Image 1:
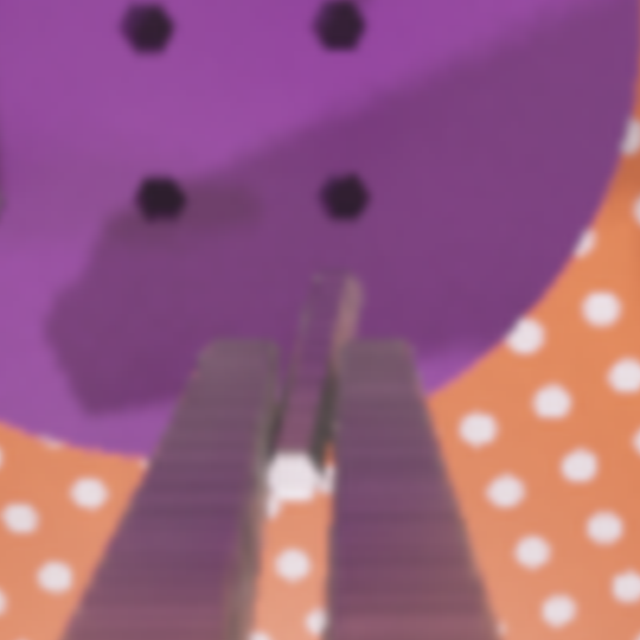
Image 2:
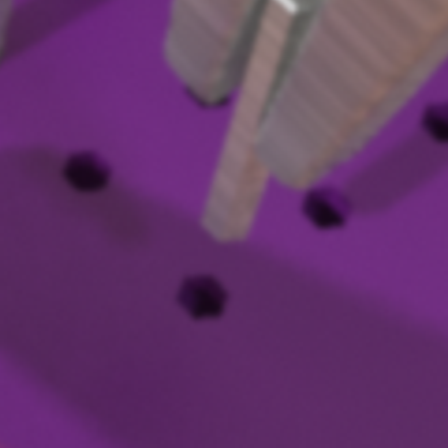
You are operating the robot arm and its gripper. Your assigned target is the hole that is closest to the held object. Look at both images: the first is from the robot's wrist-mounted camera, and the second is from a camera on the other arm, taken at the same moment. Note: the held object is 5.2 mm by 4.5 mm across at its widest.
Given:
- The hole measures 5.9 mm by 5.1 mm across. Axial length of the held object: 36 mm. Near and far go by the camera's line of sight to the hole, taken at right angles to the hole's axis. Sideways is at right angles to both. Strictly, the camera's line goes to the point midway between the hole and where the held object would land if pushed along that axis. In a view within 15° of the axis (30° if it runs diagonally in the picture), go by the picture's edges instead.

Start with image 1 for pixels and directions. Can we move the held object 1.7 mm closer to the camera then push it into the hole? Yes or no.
No. Swing the held object's back end 4 degrees right, pivoting on its tip. Then make that move, and guide it straight in.
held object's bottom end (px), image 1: (336, 288)
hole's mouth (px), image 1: (343, 197)
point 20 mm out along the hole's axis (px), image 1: (338, 279)
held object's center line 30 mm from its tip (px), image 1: (300, 441)
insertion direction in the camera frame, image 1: [0.01, -0.52, 0.85]
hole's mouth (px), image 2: (202, 296)
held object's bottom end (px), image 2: (226, 221)
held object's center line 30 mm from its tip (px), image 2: (288, 32)
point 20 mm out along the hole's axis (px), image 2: (245, 205)
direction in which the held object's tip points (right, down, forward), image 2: [0.03, 0.47, 0.88]
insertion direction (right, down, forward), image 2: [-0.01, 0.42, 0.91]
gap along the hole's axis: 18.3 mm
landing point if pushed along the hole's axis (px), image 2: (188, 303)
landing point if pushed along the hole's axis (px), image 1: (341, 212)
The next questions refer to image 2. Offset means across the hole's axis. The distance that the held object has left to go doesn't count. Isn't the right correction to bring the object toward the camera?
No
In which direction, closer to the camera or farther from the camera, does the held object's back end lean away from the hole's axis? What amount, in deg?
farther, 2 degrees
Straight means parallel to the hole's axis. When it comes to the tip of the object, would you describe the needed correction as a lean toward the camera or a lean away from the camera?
Away
